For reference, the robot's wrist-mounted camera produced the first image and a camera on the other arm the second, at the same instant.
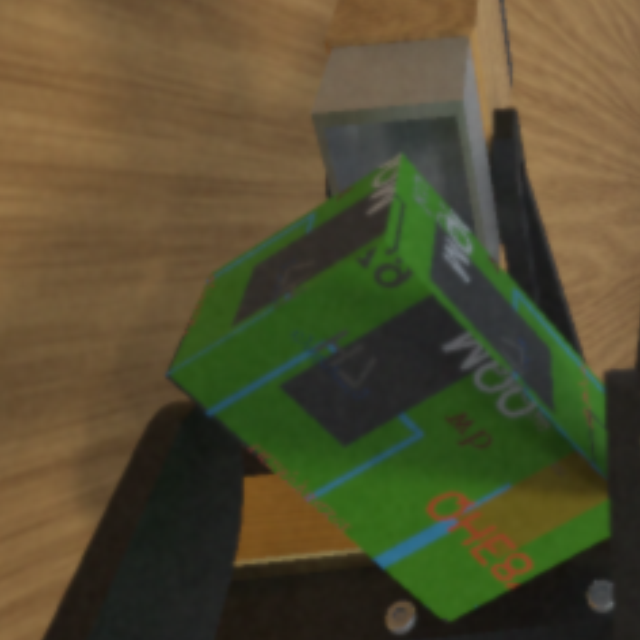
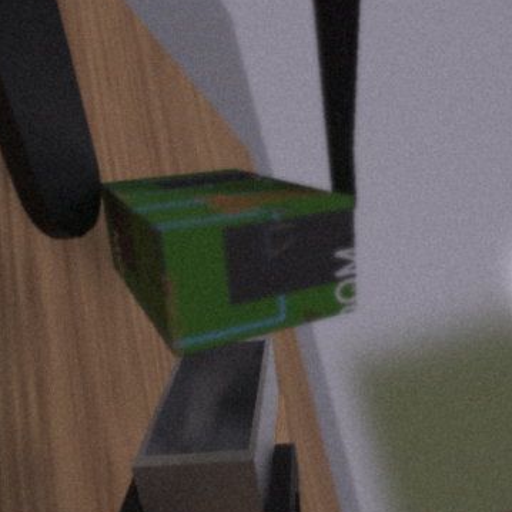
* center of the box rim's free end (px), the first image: [411, 223]
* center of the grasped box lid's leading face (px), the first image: [430, 344]
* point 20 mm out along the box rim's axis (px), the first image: [391, 353]
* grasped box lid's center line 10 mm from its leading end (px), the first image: [422, 416]
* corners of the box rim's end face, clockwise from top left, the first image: [310, 113], [463, 99], [498, 318], [365, 331]
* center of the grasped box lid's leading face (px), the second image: [217, 287]
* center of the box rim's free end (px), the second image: [213, 389]
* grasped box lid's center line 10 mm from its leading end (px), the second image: [210, 219]
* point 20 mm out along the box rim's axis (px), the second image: [192, 275]
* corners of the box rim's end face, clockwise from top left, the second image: [184, 340], [271, 334], [254, 459], [131, 467]
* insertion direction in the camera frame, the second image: [0.07, 0.91, 0.40]
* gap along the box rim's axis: 18.4 mm
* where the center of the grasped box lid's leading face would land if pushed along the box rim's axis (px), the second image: [234, 391]
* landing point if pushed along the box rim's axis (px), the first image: [442, 226]

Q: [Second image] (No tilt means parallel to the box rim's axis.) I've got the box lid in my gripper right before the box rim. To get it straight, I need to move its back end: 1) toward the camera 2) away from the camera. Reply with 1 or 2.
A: 1

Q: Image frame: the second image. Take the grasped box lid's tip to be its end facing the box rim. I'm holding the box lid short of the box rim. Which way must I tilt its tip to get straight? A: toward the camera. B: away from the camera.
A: B

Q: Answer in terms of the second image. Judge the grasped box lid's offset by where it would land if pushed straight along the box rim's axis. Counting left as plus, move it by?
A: 3.2 mm

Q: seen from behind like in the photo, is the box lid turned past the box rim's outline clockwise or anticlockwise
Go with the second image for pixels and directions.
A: anticlockwise

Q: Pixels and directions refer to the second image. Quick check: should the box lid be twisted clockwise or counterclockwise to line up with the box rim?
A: clockwise

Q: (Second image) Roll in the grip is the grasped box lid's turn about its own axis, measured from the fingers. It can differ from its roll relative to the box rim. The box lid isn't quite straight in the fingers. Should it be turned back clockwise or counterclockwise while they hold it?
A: It should be turned back clockwise, 29 degrees.

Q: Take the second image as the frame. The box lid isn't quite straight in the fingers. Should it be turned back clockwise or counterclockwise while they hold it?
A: It should be turned back clockwise, 29 degrees.

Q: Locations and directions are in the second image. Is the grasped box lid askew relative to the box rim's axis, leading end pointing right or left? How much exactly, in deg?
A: left, 3°

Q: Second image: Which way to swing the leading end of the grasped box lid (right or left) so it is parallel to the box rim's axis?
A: right

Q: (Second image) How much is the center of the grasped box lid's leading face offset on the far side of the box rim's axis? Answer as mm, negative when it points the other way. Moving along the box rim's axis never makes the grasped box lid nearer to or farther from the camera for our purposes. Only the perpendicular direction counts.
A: -1.8

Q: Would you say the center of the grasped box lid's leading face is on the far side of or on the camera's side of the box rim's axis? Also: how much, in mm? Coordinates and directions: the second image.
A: camera's side, 1.8 mm
